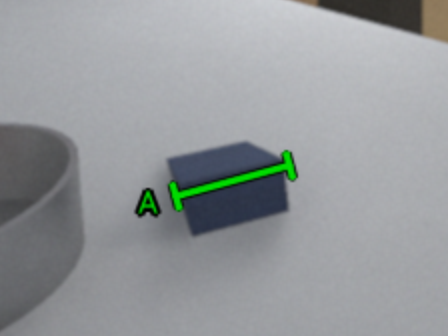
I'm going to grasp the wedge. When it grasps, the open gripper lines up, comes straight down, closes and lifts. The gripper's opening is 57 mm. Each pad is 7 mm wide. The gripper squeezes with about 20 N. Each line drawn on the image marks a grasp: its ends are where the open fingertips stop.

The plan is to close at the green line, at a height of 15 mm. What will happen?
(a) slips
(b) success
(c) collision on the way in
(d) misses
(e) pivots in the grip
b
